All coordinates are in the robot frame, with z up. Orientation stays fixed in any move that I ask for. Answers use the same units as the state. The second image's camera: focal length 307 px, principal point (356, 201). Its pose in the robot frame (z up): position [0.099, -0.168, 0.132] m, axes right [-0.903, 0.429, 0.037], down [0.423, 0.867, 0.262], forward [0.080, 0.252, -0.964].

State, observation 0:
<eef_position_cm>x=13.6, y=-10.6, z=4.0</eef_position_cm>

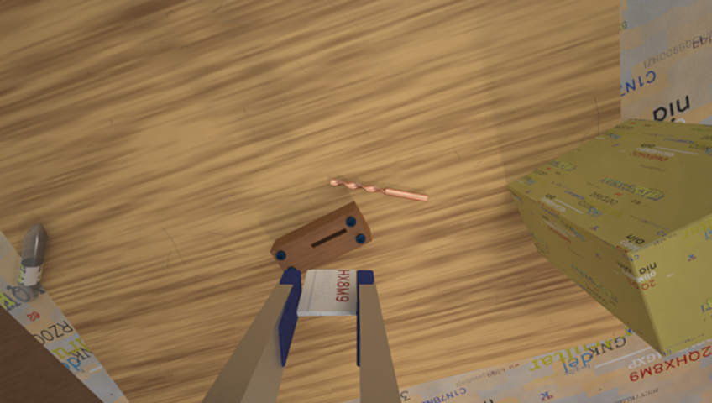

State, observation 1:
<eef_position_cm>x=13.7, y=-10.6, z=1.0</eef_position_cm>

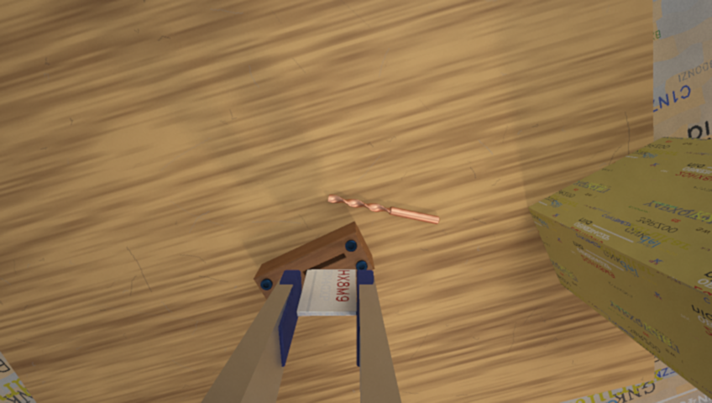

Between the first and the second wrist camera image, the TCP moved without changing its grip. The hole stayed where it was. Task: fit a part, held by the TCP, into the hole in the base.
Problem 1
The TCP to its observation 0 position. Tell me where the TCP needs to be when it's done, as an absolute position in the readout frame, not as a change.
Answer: x=13.6, y=-10.6, z=4.0

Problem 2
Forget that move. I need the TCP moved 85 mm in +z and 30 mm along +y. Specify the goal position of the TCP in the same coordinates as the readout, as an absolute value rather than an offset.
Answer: x=13.7, y=-7.6, z=9.5
